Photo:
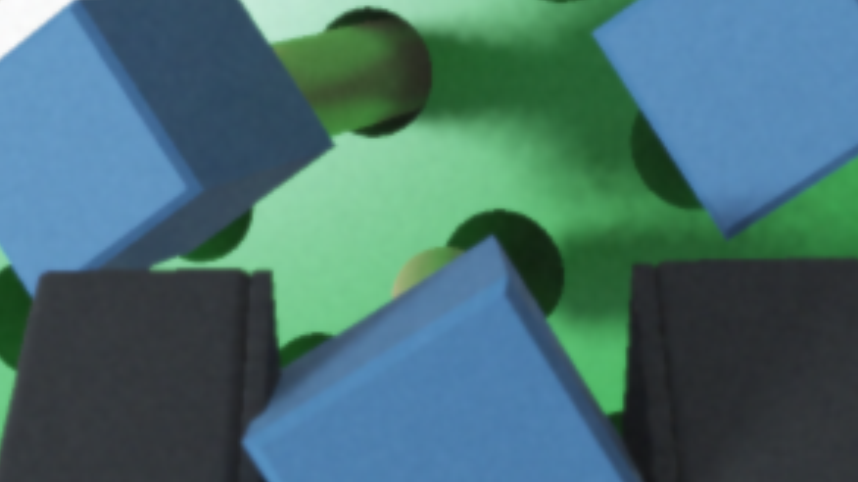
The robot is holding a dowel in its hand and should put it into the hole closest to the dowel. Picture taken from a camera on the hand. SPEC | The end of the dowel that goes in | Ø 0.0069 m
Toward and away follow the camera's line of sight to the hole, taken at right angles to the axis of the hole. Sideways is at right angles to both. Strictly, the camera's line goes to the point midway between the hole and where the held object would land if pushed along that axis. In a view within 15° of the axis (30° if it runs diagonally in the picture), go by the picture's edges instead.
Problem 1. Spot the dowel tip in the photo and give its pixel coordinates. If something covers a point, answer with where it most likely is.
[443, 297]
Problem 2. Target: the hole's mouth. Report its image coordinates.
[501, 273]
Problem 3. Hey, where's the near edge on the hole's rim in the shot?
[555, 243]
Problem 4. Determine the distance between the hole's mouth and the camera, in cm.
17.0 cm
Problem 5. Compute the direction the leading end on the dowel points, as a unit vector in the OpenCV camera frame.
[-0.01, -0.18, 0.98]
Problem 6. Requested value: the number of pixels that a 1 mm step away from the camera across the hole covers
13.4
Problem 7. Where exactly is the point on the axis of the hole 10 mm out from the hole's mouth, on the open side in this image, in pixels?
[456, 299]
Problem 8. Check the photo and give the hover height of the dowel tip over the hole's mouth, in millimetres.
10.0 mm
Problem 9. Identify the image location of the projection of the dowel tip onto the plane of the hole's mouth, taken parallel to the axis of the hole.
[489, 272]
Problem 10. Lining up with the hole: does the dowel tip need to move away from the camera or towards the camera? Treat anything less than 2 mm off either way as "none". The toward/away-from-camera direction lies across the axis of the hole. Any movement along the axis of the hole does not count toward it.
none
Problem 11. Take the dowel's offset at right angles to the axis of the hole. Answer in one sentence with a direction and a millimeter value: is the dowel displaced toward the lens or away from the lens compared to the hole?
It is displaced 0.8 mm away from the lens.
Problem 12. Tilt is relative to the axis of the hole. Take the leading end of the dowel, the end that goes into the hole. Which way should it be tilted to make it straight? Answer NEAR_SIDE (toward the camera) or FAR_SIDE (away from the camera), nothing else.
NEAR_SIDE
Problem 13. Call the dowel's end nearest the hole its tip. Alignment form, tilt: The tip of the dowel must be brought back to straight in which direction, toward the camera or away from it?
The tip must be brought back 19° toward the camera.
